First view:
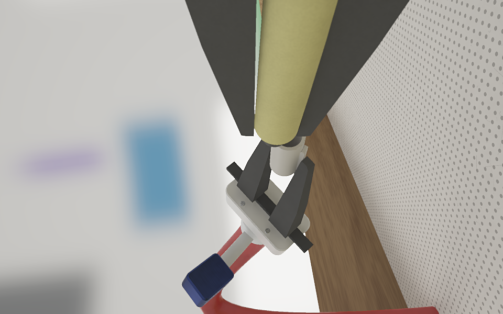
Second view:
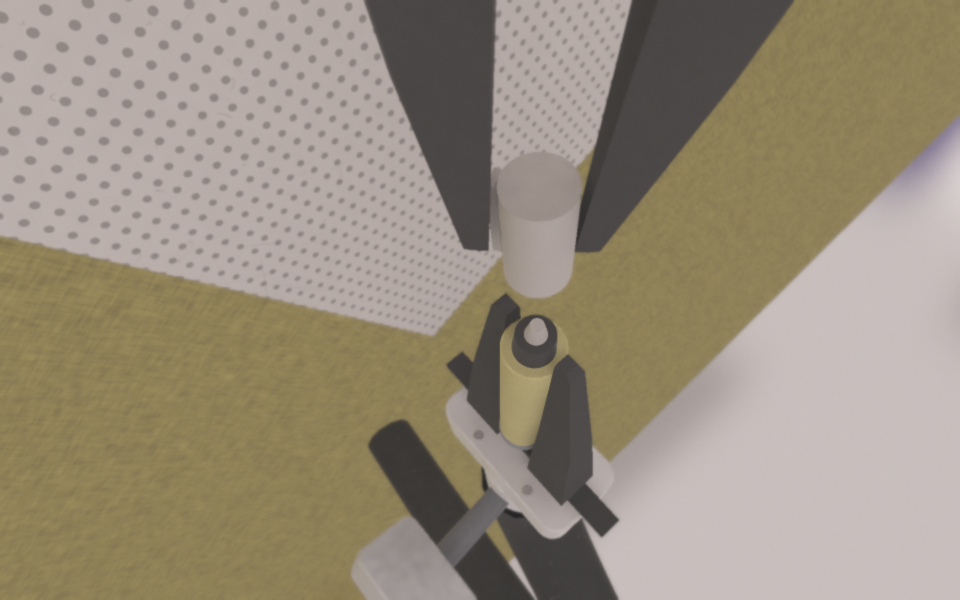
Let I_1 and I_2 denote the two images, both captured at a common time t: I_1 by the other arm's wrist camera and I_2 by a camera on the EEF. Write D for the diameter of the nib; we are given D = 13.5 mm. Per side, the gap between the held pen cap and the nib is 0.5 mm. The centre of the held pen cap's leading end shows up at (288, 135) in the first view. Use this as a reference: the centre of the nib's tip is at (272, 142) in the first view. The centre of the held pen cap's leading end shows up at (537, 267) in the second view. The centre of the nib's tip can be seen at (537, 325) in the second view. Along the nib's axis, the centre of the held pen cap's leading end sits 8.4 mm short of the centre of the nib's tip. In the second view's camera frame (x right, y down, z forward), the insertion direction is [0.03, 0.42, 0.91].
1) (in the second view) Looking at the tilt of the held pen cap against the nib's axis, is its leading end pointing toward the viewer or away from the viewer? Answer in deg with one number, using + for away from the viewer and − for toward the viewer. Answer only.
-1

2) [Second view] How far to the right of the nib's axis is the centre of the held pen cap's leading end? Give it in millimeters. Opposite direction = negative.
-1.9

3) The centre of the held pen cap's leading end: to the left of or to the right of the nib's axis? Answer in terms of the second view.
left

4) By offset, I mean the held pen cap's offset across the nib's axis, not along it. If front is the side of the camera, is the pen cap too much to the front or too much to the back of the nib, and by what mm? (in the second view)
Too much to the back, 12.9 mm.

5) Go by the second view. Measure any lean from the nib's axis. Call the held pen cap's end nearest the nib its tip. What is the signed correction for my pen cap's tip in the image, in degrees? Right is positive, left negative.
-3°
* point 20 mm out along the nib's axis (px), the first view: (269, 158)
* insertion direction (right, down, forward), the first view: [0.03, -0.42, -0.91]
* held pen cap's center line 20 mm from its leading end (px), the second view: (538, 227)
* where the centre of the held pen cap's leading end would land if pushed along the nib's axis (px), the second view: (536, 281)
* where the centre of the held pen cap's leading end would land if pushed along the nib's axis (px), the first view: (291, 127)

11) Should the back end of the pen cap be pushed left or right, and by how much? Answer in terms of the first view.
Left, 3°

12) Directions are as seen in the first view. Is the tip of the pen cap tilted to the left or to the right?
The tip is tilted to the left.
